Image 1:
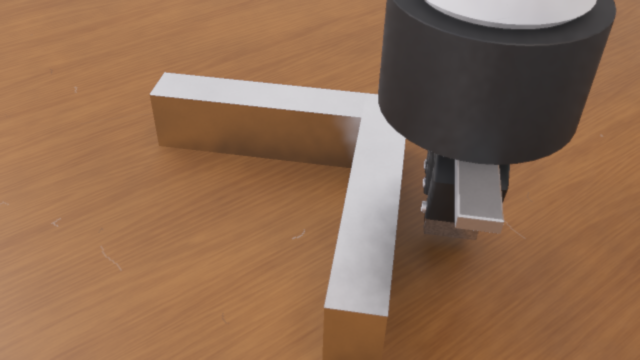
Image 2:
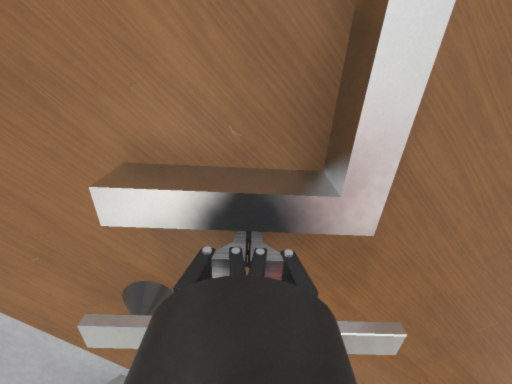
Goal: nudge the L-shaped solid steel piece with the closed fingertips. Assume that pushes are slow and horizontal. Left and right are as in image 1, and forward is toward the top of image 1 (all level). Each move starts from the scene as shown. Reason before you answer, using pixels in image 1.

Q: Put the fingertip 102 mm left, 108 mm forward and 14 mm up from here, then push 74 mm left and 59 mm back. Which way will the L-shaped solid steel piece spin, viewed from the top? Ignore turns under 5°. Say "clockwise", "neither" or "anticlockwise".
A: Center of mass: (318, 167)
Path: (246, 73) to (86, 132)
Looking along the push, its line passes 87 mm right of the center of mass.
Pushing on the right turns it counterclockwise.
Answer: anticlockwise

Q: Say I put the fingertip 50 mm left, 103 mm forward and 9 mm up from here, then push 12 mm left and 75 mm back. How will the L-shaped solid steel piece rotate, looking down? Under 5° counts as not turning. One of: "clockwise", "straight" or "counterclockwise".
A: Center of mass: (318, 167)
Path: (337, 87) to (315, 170)
Looking along the push, its line passes 1 mm right of the center of mass.
That leaves almost no lever to turn it.
Answer: straight

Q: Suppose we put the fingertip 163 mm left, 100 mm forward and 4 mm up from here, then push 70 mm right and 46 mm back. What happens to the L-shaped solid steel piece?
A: Center of mass: (318, 167)
Path: (138, 94) to (254, 145)
Looking along the push, its line passes 1 mm left of the center of mass.
That leaves almost no lever to turn it.
Answer: It slides along with almost no turn.

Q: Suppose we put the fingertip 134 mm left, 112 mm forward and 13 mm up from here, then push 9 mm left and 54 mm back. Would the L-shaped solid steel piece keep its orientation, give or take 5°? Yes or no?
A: Center of mass: (318, 167)
Path: (190, 69) to (156, 124)
Looking along the push, its line passes 86 mm right of the center of mass.
Pushing on the right turns it counterclockwise.
Answer: No

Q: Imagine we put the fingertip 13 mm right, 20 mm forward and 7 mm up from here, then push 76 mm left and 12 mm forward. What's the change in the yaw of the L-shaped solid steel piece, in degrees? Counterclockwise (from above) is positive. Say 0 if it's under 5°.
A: Center of mass: (318, 167)
Path: (472, 185) to (312, 166)
Looking along the push, its line passes 1 mm right of the center of mass.
That leaves almost no lever to turn it.
Answer: 0
